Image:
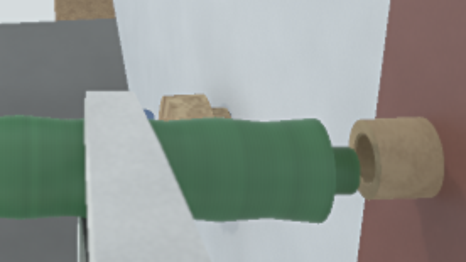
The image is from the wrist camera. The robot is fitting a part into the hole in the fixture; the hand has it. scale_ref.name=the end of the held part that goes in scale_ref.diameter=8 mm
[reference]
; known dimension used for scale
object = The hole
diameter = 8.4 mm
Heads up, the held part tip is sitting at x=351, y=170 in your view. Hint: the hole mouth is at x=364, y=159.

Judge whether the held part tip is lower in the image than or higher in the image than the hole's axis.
lower
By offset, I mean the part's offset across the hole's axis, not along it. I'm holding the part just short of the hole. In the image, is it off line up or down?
down
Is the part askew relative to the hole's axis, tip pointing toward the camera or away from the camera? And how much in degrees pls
2 degrees away
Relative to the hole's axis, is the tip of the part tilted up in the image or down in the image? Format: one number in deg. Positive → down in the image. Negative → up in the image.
3
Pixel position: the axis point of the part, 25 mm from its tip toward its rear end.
x=200, y=168
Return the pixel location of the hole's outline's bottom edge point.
x=366, y=184
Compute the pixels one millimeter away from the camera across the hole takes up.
2.3
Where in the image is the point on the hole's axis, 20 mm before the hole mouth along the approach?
x=244, y=163
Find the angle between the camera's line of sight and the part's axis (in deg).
68
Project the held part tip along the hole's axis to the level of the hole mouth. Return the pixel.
x=371, y=169
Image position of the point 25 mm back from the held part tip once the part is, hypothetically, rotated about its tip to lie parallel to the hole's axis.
x=199, y=176
